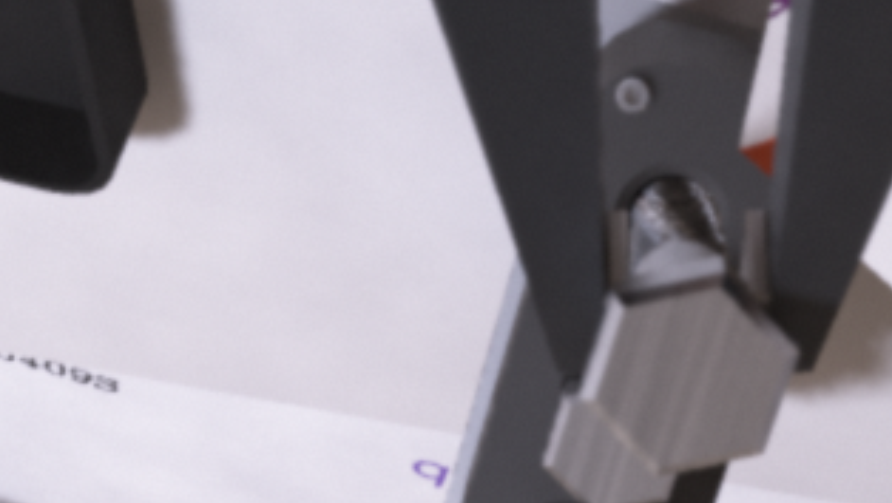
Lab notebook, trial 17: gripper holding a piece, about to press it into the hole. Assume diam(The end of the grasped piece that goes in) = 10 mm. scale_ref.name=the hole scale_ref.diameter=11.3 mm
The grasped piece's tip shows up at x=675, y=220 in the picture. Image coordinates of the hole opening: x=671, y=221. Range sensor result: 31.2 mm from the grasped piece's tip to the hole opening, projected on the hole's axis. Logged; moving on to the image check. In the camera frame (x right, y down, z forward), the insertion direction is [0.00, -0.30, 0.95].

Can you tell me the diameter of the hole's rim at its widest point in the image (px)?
88 px

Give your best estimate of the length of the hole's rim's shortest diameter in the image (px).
86 px

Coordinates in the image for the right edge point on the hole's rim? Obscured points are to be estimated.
x=715, y=221

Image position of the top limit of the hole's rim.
x=671, y=177

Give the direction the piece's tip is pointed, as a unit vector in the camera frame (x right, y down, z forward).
[0.00, -0.28, 0.96]

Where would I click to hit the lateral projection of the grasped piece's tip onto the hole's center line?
x=675, y=279

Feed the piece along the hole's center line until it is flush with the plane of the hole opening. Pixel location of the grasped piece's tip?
x=671, y=168

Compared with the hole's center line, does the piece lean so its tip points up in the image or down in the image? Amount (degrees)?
Down, 1°

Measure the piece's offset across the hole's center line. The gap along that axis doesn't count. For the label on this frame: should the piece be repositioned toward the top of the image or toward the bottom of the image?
Bottom

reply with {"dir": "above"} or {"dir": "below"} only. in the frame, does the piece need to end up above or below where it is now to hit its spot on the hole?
{"dir": "below"}

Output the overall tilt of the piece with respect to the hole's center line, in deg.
1°
